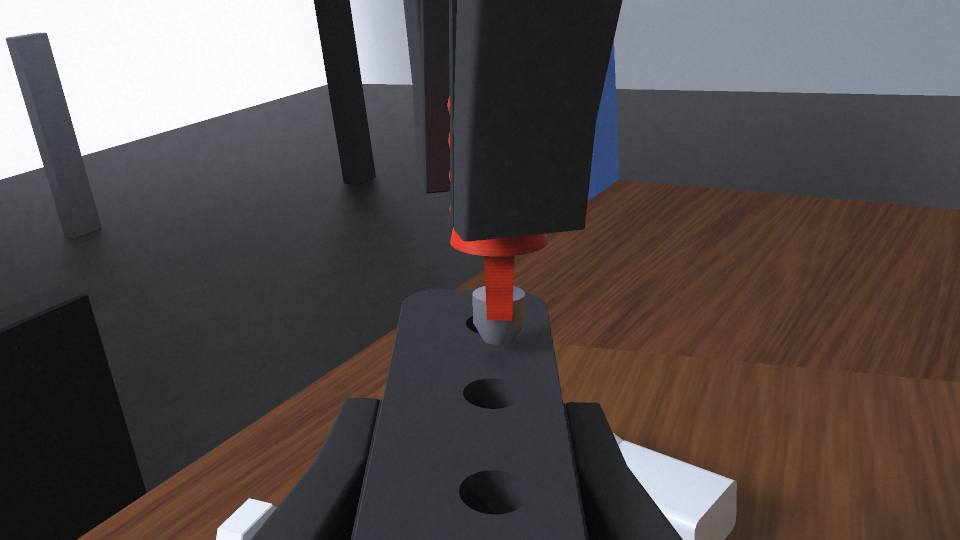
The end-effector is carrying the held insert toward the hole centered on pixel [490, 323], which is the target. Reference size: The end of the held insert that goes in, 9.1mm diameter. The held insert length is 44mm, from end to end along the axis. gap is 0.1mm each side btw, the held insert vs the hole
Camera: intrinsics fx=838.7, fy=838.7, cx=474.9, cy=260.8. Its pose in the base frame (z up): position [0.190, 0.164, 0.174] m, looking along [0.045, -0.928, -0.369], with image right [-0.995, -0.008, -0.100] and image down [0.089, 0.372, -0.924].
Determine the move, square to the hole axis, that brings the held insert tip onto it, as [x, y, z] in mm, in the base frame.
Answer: [1.3, -10.6, 0.2]

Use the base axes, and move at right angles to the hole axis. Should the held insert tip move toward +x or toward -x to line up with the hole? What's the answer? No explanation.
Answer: +x

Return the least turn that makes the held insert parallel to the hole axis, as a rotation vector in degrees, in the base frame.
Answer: [-4, -2, 0]

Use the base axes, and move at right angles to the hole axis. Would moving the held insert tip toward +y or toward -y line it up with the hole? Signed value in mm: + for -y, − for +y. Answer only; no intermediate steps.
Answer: 10.6

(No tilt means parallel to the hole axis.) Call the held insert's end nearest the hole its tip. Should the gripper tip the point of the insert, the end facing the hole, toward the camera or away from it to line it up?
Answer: Away from it

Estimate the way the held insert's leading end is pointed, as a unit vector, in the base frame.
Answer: [0.09, 0.07, -0.99]

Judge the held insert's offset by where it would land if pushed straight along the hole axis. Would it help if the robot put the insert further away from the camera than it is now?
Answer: Yes

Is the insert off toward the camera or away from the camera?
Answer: toward the camera
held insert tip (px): [498, 338]
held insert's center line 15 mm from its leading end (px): [498, 257]
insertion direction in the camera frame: [-0.02, 0.92, 0.38]
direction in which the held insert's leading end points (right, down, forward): [0.01, 0.95, 0.31]
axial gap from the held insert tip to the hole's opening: 2.4 mm
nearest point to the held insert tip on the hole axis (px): [490, 312]
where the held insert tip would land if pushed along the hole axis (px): [498, 350]
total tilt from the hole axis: 5°
